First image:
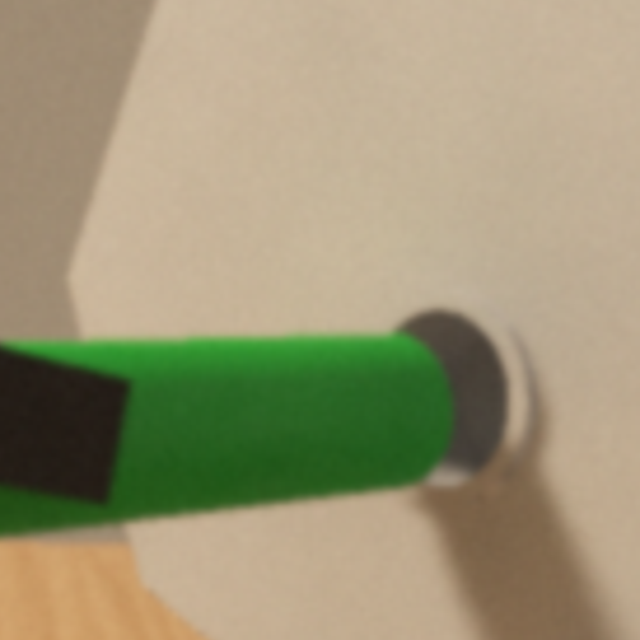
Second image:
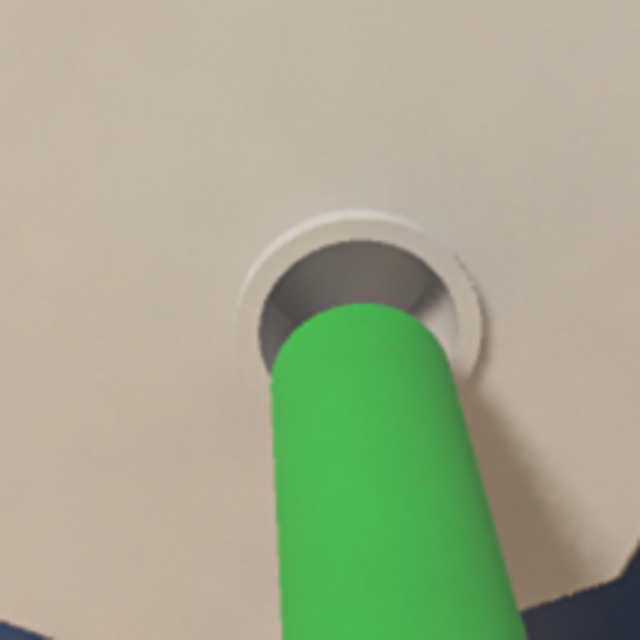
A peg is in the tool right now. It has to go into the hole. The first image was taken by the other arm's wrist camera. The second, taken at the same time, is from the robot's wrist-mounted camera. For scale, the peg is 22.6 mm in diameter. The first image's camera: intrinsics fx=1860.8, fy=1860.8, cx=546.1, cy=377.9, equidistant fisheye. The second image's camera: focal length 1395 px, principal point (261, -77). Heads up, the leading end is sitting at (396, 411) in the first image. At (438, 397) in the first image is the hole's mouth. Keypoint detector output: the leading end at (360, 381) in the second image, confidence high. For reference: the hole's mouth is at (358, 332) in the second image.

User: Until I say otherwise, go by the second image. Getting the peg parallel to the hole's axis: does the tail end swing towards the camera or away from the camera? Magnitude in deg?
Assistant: 0.0 degrees
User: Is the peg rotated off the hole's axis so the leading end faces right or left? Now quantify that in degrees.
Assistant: 0.0 degrees
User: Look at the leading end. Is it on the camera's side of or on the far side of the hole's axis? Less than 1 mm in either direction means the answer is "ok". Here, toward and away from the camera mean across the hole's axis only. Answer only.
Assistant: Far side
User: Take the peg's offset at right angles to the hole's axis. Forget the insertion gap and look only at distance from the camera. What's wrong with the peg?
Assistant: Too far from the camera.
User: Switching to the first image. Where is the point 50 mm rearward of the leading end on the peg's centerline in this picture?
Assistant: (140, 429)
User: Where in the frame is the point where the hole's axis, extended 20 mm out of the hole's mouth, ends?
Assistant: (349, 403)
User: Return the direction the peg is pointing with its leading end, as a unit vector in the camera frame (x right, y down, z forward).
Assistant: [0.57, -0.03, 0.82]
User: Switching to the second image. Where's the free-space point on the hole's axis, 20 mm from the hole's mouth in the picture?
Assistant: (373, 421)
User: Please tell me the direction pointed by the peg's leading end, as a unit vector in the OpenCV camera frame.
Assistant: [-0.02, -0.23, 0.97]
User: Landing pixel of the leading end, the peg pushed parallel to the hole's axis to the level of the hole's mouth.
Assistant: (354, 343)
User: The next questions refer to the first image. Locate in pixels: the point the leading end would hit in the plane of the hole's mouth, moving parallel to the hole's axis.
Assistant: (435, 408)
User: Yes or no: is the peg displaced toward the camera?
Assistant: No
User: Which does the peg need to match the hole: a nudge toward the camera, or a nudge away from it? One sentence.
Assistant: It needs a nudge toward the camera.
